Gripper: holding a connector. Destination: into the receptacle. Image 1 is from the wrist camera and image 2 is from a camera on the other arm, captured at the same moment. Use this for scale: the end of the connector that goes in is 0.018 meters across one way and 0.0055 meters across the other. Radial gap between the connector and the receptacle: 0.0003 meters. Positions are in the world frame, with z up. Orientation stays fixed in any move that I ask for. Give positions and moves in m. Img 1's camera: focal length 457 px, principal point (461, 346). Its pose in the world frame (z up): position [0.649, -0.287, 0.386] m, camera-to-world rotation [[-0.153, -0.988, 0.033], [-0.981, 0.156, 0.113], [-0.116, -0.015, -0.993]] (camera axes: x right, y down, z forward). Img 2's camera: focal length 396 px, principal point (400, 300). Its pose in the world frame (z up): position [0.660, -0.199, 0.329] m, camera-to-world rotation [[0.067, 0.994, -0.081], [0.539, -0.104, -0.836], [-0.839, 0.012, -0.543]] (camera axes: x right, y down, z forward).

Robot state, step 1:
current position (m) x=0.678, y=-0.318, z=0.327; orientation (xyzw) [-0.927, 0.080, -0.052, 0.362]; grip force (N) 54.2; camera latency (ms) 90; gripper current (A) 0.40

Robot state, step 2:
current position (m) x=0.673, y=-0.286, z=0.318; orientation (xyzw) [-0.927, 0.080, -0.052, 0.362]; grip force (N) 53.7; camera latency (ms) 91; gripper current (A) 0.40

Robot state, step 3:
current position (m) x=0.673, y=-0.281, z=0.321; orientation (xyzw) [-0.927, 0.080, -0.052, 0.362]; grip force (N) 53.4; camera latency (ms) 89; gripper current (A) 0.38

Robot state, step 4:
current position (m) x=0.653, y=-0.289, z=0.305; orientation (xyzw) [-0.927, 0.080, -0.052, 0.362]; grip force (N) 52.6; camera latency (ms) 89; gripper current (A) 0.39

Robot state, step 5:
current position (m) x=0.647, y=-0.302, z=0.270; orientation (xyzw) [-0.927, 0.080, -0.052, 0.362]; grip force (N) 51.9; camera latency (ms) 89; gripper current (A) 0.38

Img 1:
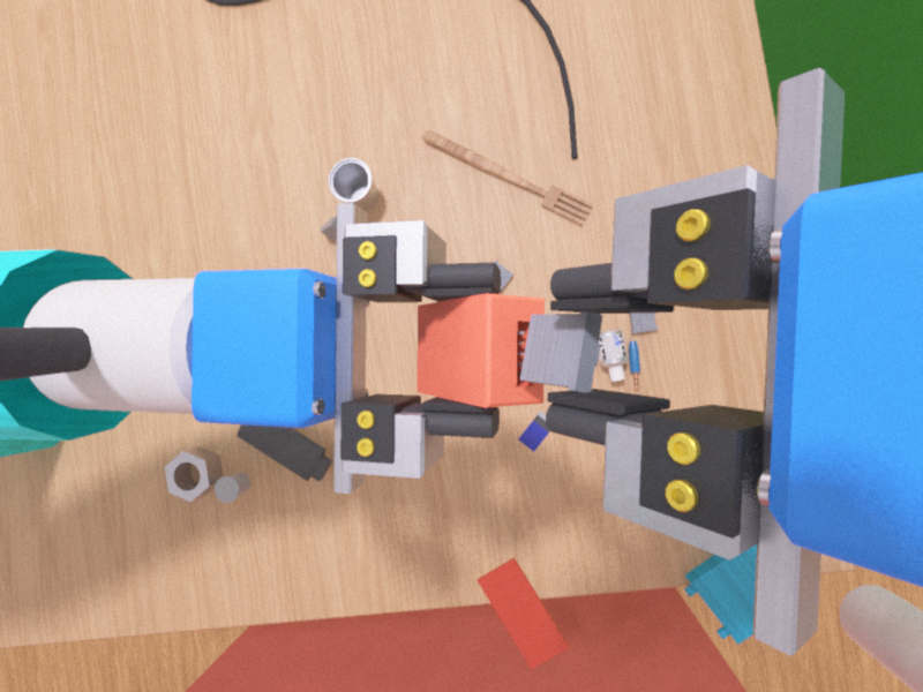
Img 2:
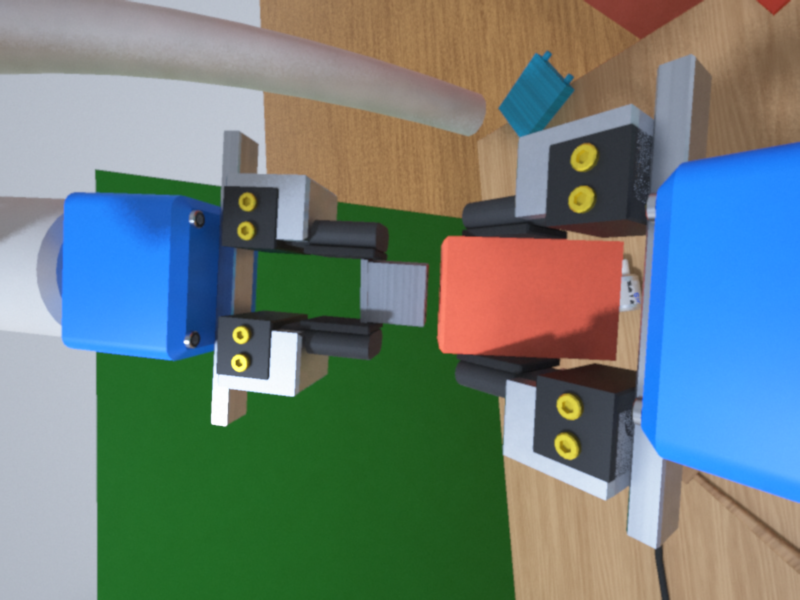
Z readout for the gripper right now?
0.270
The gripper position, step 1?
x=0.678, y=-0.318, z=0.327
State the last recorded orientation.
[-0.927, 0.080, -0.052, 0.362]
